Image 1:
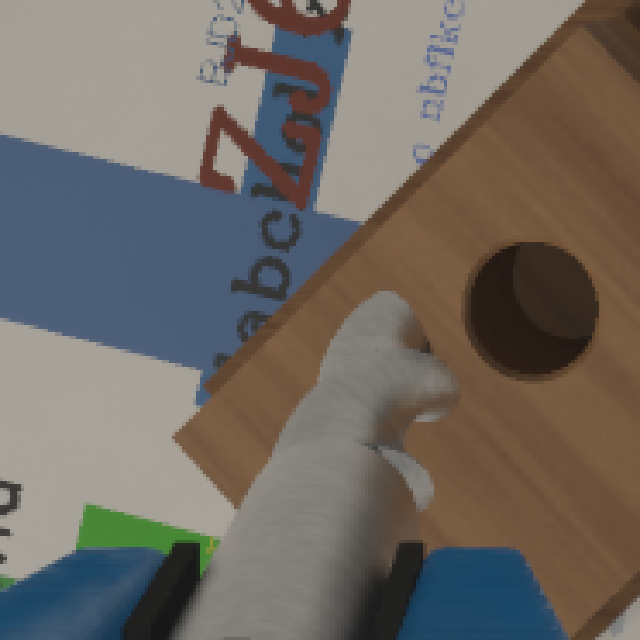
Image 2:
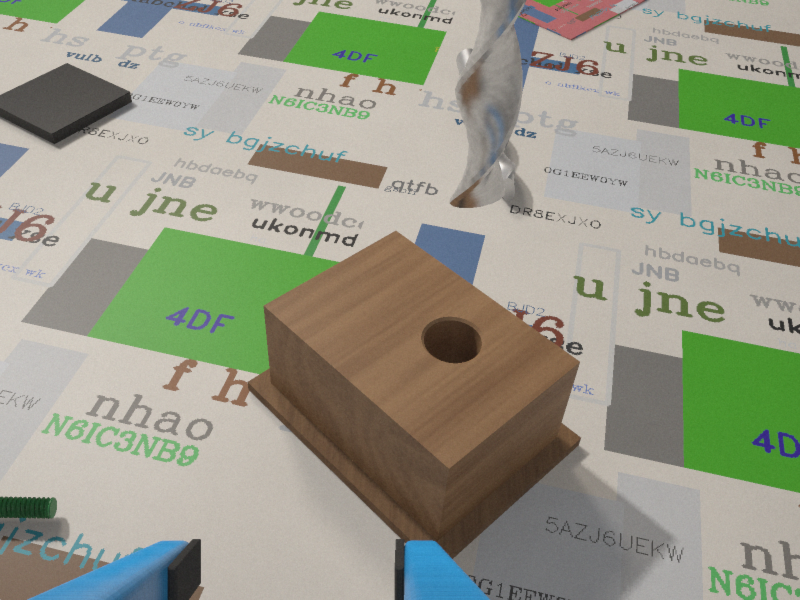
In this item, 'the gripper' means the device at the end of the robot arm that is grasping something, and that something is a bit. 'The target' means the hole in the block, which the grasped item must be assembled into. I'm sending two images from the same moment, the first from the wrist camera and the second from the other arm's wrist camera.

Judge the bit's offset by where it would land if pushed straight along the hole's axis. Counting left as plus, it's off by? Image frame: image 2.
-0.9 mm
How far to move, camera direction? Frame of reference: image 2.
4.8 mm toward the camera.
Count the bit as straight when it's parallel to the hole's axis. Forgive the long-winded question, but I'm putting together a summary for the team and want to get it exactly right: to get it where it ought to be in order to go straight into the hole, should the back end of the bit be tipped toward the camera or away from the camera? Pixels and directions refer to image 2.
Away
